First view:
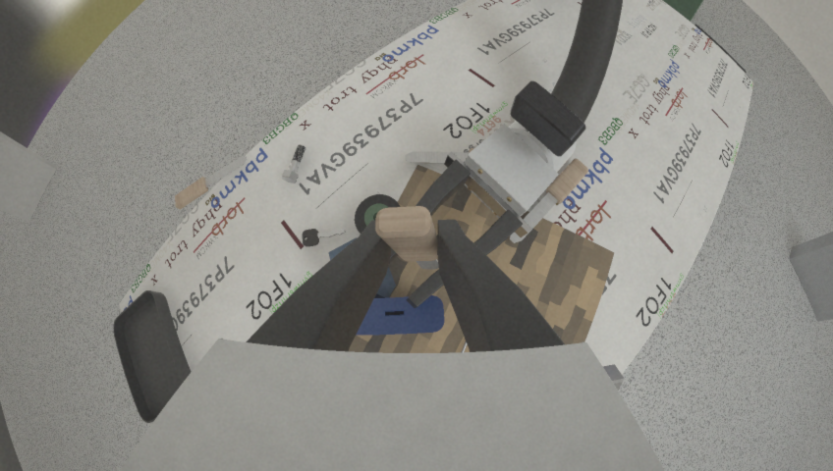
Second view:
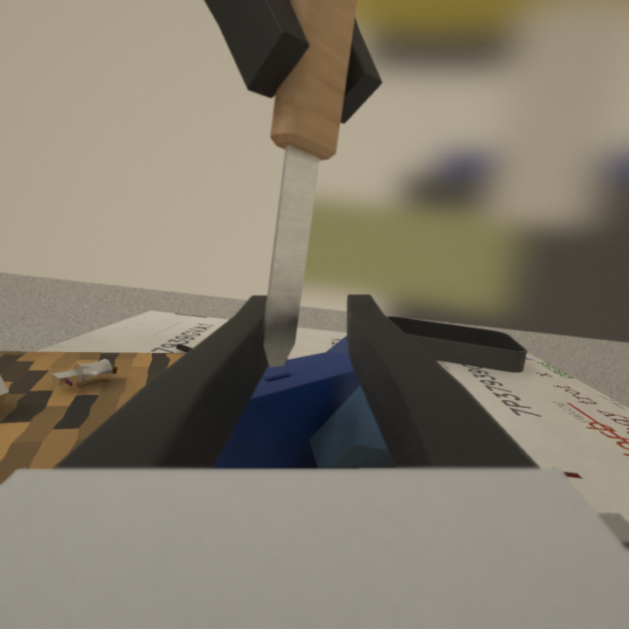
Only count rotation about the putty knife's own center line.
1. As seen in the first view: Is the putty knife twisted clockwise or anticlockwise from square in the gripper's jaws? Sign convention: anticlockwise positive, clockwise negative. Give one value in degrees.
0
